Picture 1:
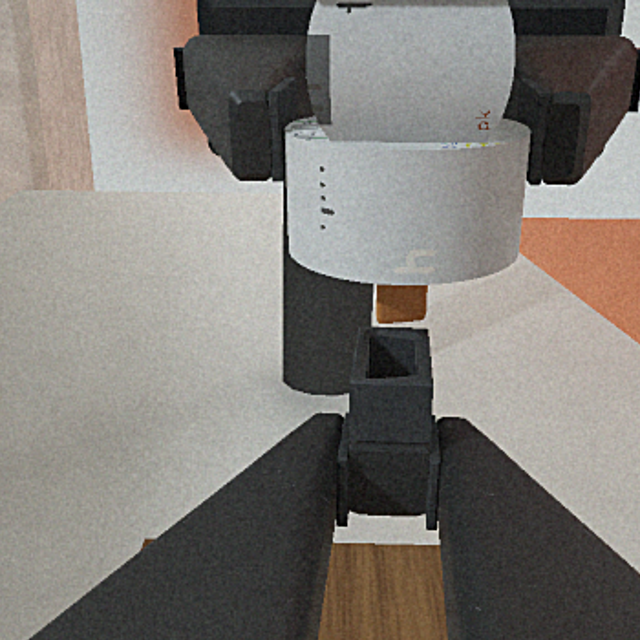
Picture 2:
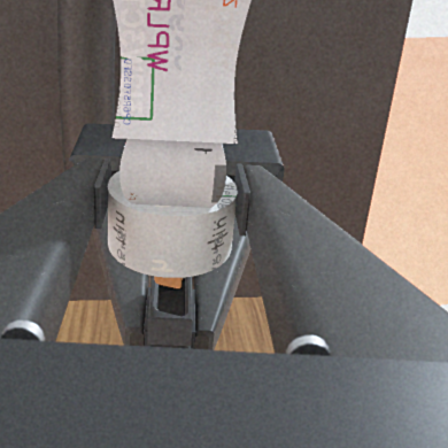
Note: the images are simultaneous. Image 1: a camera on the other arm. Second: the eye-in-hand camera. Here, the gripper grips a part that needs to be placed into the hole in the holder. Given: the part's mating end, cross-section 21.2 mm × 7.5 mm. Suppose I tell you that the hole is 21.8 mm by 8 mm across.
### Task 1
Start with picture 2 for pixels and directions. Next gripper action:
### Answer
Swing the part's rear end 3° toward the viewer, pivoting on its tip. Move the part 1 mm to the right and 1 mm away from the viewer. Then slide it straight in.
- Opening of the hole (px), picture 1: (392, 352)
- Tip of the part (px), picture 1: (401, 301)
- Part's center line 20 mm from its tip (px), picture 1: (405, 170)
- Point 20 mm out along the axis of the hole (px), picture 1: (396, 227)
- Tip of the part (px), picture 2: (168, 267)
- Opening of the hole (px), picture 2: (171, 288)
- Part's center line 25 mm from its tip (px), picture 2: (172, 188)
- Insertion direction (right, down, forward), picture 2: [-0.03, 0.90, 0.44]
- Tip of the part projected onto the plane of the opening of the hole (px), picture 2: (167, 290)
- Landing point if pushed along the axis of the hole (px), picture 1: (399, 350)
